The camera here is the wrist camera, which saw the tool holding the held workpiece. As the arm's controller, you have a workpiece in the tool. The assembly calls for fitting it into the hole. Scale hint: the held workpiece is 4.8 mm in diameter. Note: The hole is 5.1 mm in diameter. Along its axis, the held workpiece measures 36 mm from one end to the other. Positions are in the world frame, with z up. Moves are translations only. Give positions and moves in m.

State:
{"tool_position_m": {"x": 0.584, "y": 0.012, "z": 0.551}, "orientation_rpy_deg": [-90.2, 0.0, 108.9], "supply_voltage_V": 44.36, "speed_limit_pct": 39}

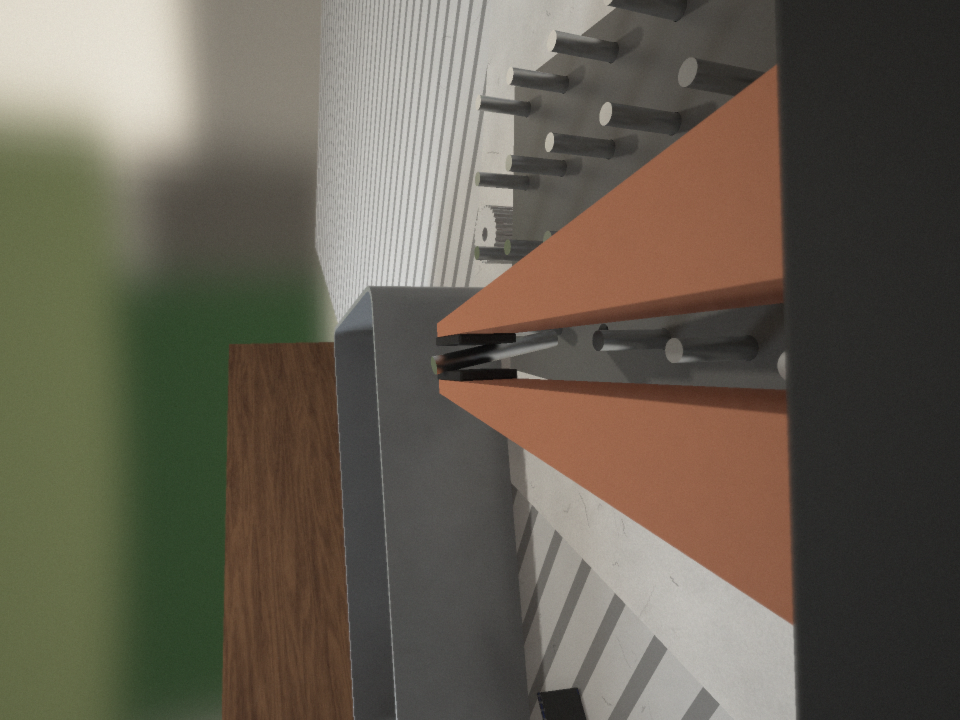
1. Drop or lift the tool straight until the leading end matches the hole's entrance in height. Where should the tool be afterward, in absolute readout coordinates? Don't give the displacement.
{"x": 0.584, "y": 0.012, "z": 0.537}

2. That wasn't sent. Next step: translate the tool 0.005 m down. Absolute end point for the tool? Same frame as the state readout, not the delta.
{"x": 0.584, "y": 0.012, "z": 0.546}
